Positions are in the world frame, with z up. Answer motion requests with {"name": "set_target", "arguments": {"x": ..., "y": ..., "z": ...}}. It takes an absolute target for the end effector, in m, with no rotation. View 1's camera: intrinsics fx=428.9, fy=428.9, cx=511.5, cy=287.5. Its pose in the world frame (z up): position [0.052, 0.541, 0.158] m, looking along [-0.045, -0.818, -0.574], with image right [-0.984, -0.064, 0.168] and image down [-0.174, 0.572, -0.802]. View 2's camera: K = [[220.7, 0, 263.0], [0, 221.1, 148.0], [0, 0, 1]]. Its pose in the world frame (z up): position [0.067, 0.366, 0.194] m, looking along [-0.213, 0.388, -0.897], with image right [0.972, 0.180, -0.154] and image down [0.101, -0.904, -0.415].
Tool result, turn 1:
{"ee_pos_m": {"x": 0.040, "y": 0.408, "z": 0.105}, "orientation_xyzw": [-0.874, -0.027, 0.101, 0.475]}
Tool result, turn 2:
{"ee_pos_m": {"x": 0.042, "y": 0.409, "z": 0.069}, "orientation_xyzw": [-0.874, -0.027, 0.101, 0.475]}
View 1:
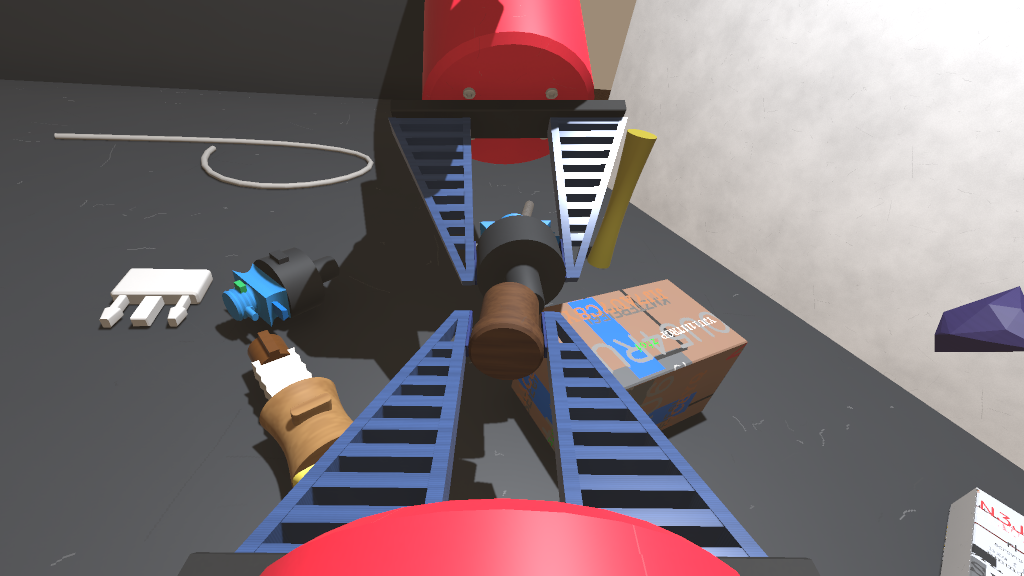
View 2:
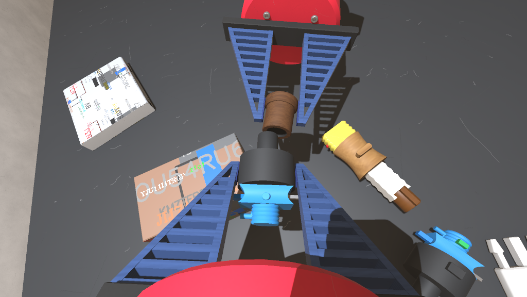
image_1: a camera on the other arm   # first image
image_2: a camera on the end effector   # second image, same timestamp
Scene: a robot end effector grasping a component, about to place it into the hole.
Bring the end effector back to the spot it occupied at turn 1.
{"name": "set_target", "arguments": {"x": 0.040, "y": 0.408, "z": 0.105}}

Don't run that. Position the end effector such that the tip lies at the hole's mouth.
{"name": "set_target", "arguments": {"x": 0.047, "y": 0.411, "z": 0.070}}

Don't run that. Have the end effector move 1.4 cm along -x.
{"name": "set_target", "arguments": {"x": 0.028, "y": 0.409, "z": 0.069}}

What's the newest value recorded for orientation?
[-0.874, -0.027, 0.101, 0.475]
